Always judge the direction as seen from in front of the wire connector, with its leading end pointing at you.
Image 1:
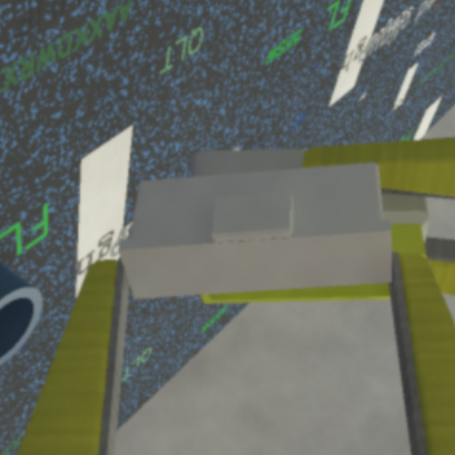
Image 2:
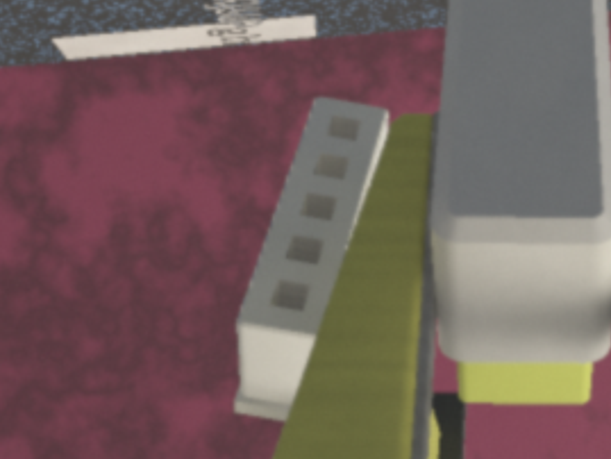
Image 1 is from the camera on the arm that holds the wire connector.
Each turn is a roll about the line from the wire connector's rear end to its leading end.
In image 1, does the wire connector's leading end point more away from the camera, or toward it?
Away

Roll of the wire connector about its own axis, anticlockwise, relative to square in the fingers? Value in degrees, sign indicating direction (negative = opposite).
-6

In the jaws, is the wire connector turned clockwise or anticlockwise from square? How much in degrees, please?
Clockwise, 6 degrees
